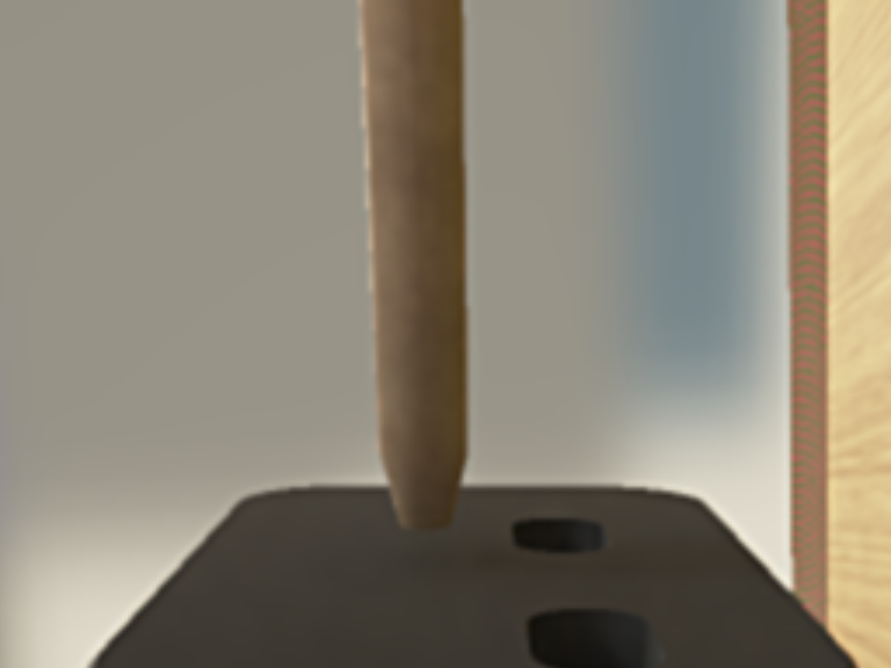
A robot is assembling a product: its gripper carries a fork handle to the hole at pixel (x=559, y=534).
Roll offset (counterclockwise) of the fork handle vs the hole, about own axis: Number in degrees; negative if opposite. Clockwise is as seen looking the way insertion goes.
+1
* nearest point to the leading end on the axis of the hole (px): (559, 492)
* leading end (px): (426, 514)

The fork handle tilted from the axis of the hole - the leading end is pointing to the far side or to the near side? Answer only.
far side

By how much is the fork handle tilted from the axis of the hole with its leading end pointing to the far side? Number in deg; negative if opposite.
+6
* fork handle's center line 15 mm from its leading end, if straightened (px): (419, 209)
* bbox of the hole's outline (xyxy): [511, 517, 610, 552]

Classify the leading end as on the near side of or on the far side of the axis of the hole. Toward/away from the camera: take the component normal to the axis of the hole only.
near side

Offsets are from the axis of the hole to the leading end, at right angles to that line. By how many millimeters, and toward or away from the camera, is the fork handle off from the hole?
7.3 mm toward the camera.
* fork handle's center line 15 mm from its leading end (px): (418, 210)
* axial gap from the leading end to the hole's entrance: 2.5 mm
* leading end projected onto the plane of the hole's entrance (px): (427, 560)
